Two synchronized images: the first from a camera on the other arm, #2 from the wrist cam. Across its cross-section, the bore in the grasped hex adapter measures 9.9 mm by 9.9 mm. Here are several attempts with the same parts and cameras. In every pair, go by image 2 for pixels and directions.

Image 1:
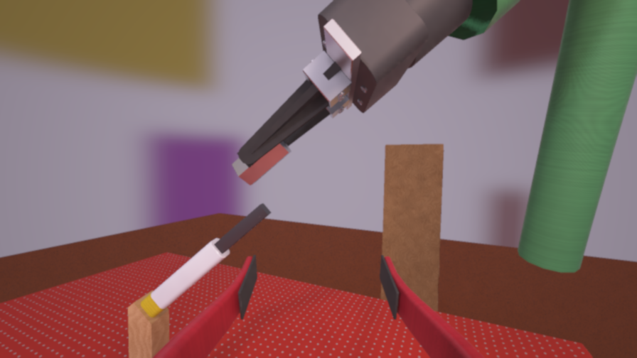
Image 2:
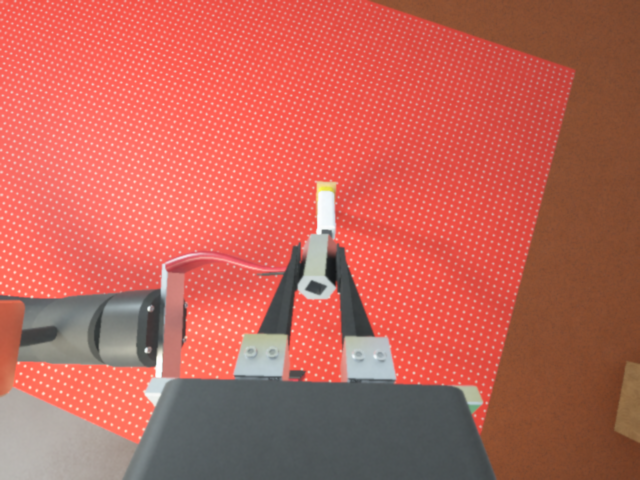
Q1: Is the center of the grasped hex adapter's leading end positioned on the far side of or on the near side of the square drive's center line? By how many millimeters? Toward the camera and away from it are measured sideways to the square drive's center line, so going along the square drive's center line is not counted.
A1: 28.9 mm to the near side
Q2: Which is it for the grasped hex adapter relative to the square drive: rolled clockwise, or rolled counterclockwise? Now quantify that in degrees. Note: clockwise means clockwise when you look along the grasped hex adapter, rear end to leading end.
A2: 24° clockwise
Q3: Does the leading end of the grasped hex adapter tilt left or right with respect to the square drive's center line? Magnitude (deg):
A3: 4° right

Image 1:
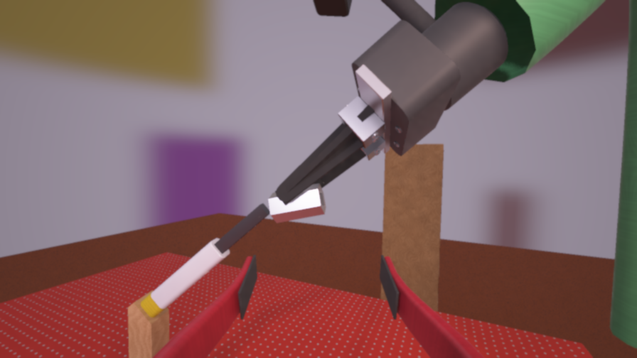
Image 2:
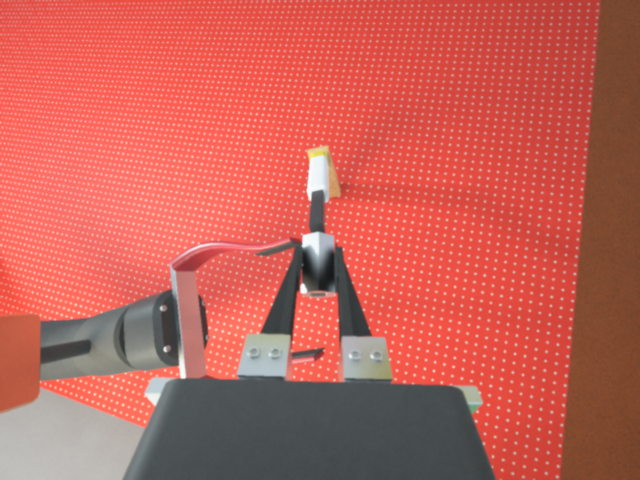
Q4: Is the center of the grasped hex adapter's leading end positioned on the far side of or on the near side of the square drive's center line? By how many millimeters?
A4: 3.4 mm to the far side
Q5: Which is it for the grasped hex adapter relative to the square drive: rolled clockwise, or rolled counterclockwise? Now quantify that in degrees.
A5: 15° clockwise
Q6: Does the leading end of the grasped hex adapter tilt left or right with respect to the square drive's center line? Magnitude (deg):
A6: 2° left
